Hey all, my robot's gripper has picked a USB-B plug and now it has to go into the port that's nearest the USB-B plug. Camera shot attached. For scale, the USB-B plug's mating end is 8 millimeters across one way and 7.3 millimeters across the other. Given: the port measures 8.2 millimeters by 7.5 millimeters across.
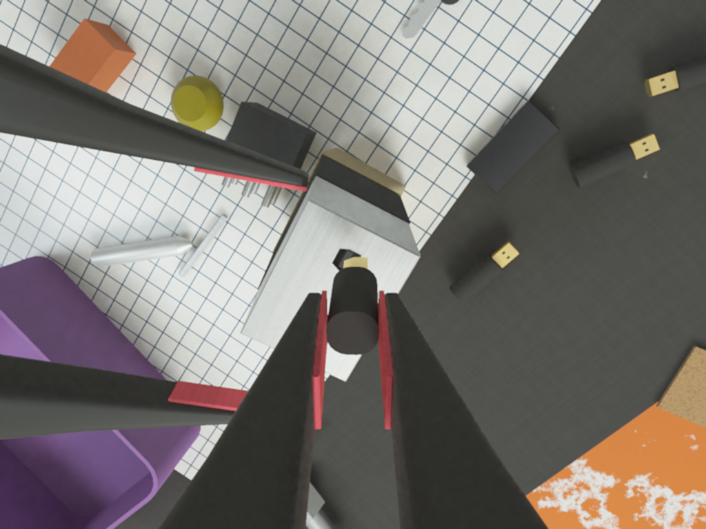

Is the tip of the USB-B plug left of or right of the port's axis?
right
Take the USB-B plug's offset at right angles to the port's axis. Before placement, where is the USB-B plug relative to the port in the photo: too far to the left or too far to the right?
It's too far to the right.
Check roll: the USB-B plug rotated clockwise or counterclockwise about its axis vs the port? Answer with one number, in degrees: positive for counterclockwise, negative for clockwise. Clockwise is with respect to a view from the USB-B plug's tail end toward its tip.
28
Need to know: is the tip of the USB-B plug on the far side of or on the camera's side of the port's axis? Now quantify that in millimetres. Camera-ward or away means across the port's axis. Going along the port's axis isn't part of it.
camera's side, 1.0 mm
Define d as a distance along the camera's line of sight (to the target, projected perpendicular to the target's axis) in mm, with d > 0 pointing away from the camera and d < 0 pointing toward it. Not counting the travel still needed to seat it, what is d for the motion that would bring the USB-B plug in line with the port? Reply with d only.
1.0
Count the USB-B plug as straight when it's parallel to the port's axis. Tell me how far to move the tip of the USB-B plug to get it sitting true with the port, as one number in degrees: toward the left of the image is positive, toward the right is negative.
2°
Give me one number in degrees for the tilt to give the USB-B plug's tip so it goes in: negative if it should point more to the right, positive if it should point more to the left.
+2°
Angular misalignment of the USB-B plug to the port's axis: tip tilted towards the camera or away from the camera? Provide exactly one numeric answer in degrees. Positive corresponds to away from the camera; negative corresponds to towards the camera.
-3
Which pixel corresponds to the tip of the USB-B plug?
(356, 268)
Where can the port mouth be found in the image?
(345, 260)
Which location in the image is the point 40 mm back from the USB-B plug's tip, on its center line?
(352, 332)
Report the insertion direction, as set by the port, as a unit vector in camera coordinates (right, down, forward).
[0.00, -0.33, 0.94]
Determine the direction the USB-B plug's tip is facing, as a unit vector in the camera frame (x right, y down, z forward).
[0.03, -0.39, 0.92]
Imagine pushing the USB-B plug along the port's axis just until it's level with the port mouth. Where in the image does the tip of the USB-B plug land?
(355, 257)
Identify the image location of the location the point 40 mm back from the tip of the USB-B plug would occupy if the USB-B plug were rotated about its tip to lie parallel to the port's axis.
(356, 324)
